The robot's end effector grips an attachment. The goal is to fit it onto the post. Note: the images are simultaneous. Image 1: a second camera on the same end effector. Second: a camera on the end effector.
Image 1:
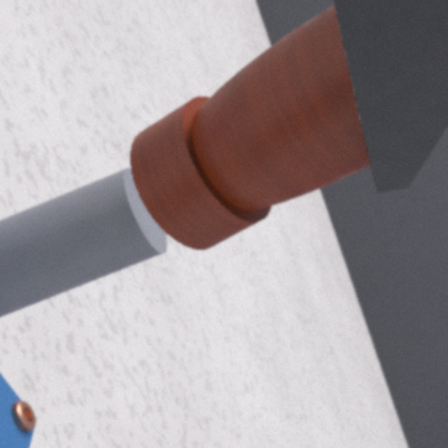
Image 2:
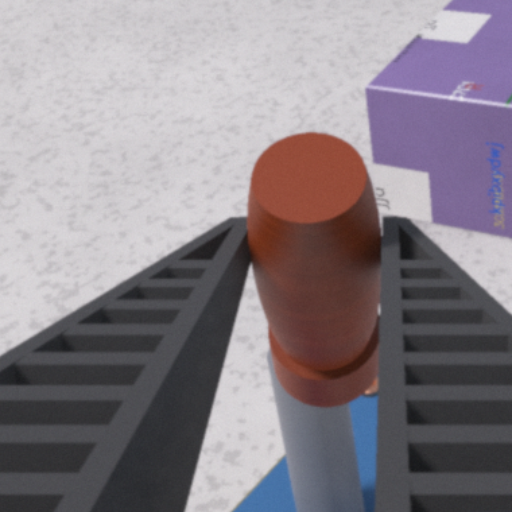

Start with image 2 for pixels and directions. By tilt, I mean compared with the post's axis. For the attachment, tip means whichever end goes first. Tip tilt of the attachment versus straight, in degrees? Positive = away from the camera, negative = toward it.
+20°

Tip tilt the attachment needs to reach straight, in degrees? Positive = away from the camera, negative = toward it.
-20°

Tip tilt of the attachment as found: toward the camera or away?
As found, the tip is tilted 20° away from the camera.

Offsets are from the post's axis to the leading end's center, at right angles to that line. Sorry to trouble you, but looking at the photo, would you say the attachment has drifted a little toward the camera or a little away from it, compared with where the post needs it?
toward

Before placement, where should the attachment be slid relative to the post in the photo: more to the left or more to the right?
It should be slid more to the left.
